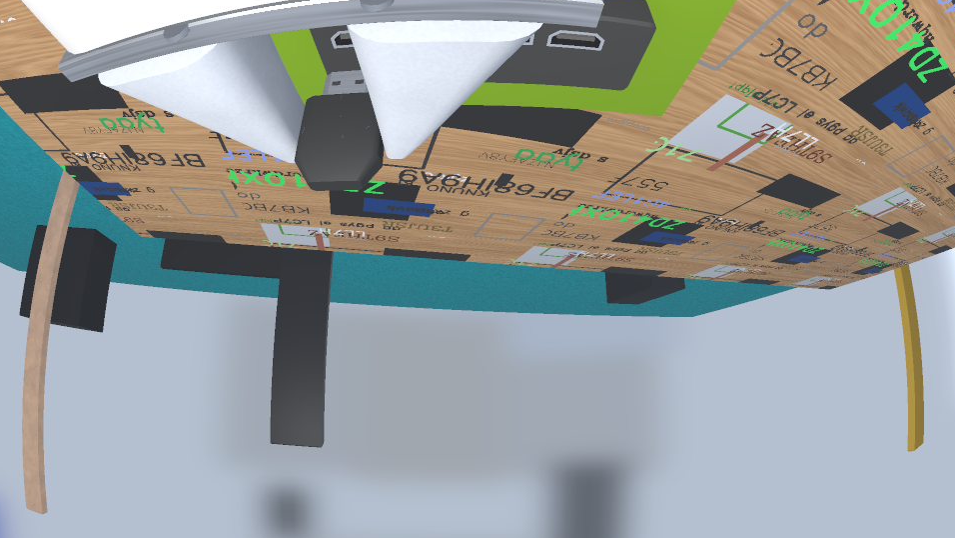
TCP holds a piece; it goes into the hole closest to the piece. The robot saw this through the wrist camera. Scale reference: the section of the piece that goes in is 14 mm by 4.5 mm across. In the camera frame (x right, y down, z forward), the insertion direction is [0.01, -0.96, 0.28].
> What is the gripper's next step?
It's lined up and straight, so slide it straight in.
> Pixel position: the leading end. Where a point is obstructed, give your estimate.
x=351, y=75
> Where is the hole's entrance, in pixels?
x=358, y=38
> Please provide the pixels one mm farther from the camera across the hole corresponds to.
2.4
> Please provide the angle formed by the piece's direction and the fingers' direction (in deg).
90 degrees
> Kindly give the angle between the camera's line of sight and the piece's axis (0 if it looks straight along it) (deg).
51 degrees
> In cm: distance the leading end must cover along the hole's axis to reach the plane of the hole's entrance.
1.4 cm
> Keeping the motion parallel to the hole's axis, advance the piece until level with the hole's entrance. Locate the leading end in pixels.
x=358, y=37
